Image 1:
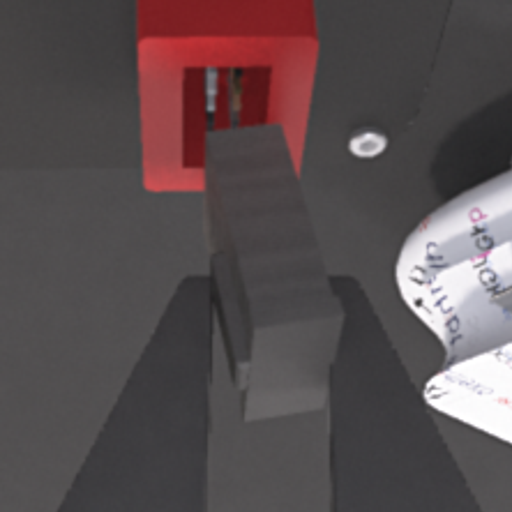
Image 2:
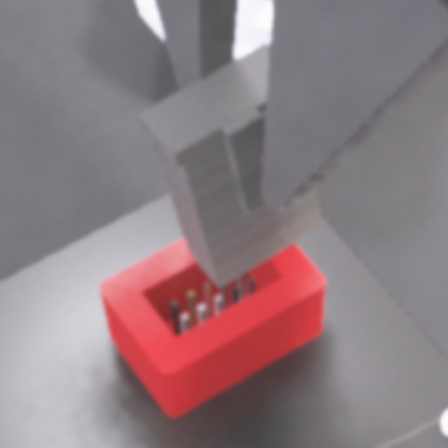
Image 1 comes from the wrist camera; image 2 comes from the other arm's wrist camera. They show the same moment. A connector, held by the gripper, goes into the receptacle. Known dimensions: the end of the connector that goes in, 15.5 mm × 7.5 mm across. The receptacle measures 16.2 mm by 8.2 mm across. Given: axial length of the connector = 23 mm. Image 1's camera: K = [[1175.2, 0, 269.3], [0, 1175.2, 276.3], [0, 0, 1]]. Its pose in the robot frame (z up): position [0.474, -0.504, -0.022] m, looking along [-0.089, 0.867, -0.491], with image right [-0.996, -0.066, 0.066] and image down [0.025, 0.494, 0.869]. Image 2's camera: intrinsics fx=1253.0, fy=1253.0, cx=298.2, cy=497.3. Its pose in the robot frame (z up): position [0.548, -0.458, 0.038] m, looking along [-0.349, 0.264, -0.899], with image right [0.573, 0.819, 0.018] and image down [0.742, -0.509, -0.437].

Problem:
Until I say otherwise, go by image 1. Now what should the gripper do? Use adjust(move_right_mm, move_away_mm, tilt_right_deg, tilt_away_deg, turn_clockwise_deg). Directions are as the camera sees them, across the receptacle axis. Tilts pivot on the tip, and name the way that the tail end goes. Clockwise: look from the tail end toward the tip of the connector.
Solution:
adjust(-1.1, -7.8, -9, 4, -1)
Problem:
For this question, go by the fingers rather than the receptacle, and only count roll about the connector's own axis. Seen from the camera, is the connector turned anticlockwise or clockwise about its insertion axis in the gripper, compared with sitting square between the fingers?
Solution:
Clockwise
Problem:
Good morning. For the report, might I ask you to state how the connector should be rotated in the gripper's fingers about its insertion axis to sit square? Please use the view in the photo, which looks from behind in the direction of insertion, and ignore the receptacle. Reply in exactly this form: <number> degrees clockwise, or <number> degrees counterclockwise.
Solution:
4 degrees counterclockwise
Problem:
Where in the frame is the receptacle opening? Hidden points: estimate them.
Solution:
(224, 120)
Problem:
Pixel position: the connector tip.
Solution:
(239, 176)
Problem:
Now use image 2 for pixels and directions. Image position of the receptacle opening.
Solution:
(212, 284)
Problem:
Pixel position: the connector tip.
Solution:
(255, 240)
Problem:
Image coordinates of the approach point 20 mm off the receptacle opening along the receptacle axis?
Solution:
(204, 177)
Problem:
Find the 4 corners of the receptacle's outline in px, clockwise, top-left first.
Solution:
(139, 292), (248, 233), (284, 276), (175, 338)
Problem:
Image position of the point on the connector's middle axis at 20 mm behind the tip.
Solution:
(226, 120)
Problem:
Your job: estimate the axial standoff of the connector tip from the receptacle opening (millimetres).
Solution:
1 mm
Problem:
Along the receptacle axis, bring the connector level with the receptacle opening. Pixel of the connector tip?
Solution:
(255, 247)
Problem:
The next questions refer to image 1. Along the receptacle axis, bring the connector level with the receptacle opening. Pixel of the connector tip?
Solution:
(238, 165)
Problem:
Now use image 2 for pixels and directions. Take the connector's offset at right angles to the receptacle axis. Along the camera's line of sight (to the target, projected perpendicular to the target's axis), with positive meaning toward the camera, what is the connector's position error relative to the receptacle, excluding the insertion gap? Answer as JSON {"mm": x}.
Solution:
{"mm": -5}
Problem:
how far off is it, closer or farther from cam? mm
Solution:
farther, 5 mm
